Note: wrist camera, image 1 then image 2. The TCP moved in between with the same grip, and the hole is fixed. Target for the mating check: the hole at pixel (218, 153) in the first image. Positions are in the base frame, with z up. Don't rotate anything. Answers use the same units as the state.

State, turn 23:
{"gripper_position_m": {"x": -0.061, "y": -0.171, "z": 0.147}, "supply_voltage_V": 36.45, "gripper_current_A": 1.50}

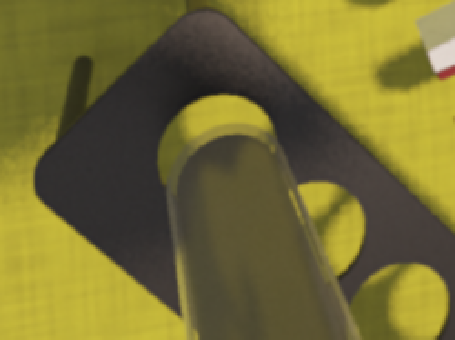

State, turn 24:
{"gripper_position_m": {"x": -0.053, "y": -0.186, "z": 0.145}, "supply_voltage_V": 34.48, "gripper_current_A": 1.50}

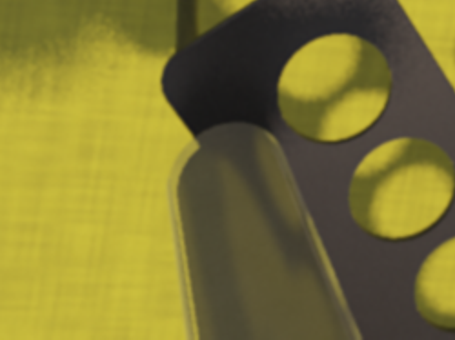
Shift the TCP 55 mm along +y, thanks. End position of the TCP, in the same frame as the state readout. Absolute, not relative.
{"x": -0.053, "y": -0.131, "z": 0.145}
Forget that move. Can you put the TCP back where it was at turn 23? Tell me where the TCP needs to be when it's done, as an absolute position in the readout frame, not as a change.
{"x": -0.061, "y": -0.171, "z": 0.147}
